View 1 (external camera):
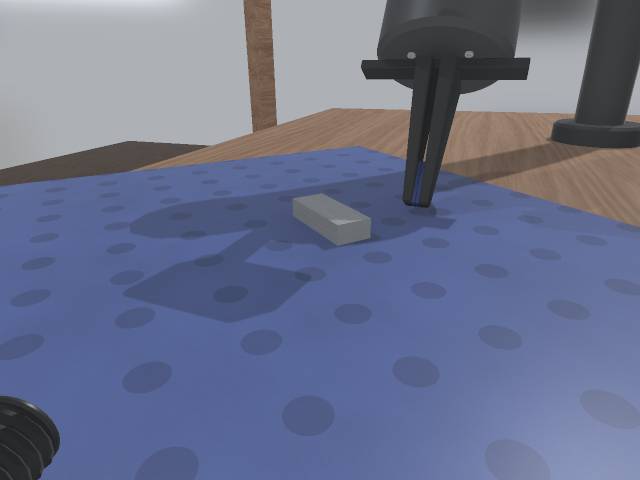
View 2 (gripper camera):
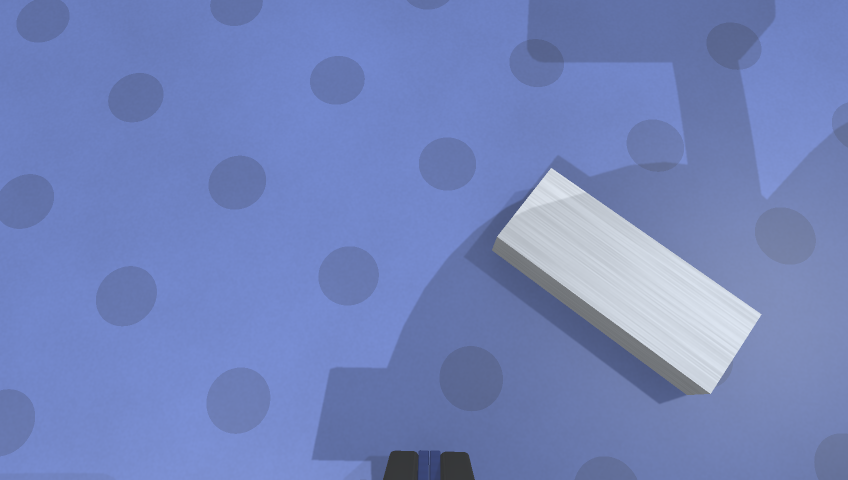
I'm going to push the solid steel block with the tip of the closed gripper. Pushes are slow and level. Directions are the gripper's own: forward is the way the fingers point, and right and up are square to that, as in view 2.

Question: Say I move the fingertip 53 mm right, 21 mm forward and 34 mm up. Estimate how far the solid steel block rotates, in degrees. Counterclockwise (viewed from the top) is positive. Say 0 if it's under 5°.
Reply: 40
